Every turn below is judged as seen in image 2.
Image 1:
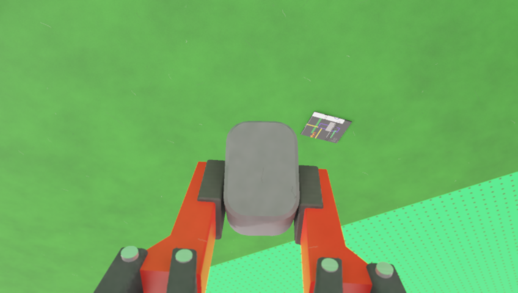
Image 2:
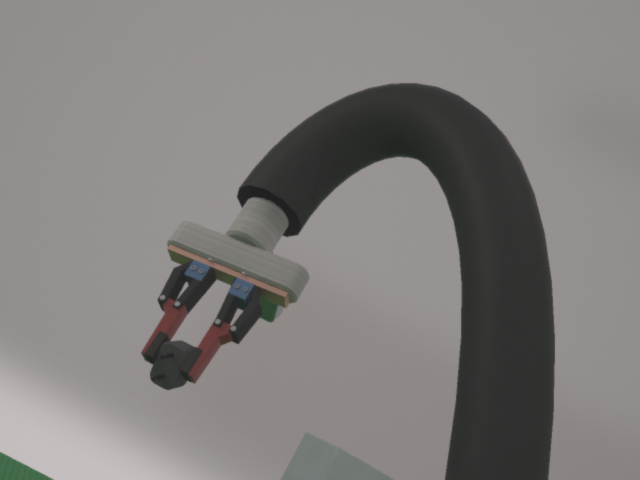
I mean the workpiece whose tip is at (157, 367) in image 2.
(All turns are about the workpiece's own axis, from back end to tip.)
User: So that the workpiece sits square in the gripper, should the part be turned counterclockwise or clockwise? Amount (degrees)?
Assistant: 2.8° counterclockwise
